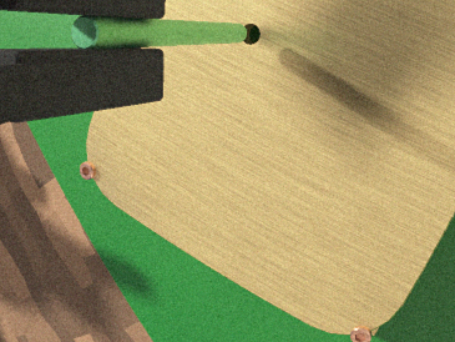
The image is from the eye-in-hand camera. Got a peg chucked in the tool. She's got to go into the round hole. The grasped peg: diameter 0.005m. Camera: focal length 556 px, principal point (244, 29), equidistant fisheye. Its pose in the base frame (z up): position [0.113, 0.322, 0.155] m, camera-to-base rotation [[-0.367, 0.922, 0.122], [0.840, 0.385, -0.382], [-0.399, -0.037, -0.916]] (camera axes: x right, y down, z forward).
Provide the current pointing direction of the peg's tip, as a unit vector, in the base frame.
[0.00, -0.08, -1.00]
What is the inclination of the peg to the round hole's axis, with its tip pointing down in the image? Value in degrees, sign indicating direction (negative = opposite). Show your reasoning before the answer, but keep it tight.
Tip at (237, 33)
50 mm back along its center line: (136, 32)
If it were straight, that would be at (118, 23)
The difference has a component of 7.6 px down in the image
At about 5.87 px/mm, that's 7.6 / 5.87 = 1.3 mm
Its back end leans asin(1.3 / 50) = 1° that way, so its tip points up in the image
Final answer: -1
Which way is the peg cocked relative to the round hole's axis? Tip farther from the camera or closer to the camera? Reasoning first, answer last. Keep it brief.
Tip at (237, 33)
50 mm back along its center line: (136, 32)
If it were straight, that would be at (118, 23)
The difference has a component of 18.3 px closer to the camera
At about 4.73 px/mm, that's 18.3 / 4.73 = 3.9 mm
Its back end leans asin(3.9 / 50) = 4° that way, so its tip points farther from the camera
Final answer: farther
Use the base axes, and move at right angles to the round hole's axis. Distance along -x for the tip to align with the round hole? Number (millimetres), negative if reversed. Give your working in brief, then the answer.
Move down in the image ≈ 0.0 mm, along [0.95, 0.32, 0.00]
Move farther from the camera ≈ 0.0 mm, along [0.32, -0.95, 0.00]
x: 0.0 × 0.95 + 0.0 × 0.32 = 0.0 mm
Final answer: 0.0
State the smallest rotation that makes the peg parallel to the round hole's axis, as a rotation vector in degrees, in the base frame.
[5, 0, 0]
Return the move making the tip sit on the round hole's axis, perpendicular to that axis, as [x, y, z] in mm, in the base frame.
[0.0, 0.0, 0.0]
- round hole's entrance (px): (250, 34)
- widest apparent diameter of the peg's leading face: 20 px
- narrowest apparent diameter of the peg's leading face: 19 px
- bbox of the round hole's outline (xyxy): [240, 23, 260, 44]
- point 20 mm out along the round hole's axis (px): (216, 31)
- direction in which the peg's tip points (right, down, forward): [0.33, 0.01, 0.94]
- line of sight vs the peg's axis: 20°
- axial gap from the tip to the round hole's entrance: 8.2 mm
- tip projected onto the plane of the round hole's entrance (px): (250, 34)
